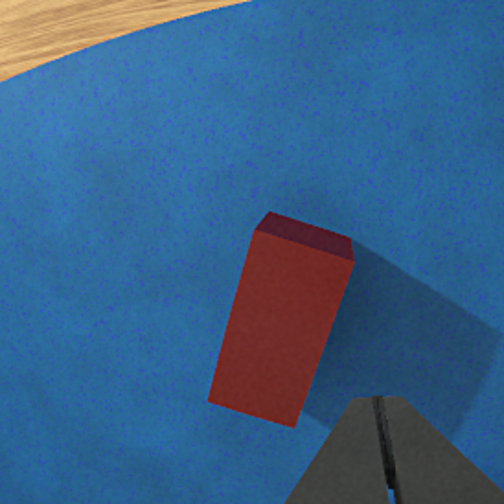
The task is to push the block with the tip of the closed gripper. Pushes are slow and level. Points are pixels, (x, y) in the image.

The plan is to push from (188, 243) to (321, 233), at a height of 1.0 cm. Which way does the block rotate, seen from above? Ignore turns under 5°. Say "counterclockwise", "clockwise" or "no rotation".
clockwise
